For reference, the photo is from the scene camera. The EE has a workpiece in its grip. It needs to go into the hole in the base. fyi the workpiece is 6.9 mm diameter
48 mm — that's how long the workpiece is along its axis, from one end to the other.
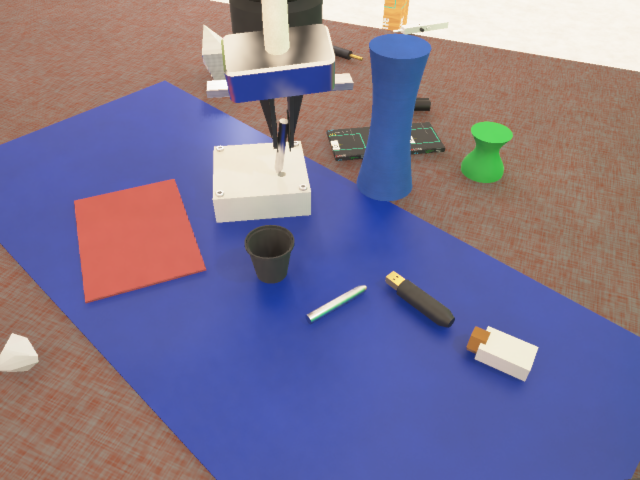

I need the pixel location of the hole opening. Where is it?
(281, 174)
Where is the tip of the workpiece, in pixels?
(278, 171)
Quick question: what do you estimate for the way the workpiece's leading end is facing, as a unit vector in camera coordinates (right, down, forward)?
[-0.15, 0.69, 0.71]
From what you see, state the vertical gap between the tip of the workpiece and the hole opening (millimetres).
2.7
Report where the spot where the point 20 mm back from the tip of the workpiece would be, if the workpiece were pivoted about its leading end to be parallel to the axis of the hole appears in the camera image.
(277, 150)
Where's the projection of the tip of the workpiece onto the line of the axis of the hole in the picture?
(281, 171)
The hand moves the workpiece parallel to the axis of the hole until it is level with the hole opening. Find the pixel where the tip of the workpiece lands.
(278, 174)
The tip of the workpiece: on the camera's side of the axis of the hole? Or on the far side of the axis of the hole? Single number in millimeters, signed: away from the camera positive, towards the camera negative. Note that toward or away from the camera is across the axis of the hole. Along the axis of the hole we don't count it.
-0.2
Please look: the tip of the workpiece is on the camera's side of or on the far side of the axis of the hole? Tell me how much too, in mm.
0.2 mm to the camera's side
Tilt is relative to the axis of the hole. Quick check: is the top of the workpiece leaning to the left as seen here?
No.
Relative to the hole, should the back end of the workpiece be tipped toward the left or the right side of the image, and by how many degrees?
Toward the left side, 7.7 degrees
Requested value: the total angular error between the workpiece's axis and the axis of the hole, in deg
8.6
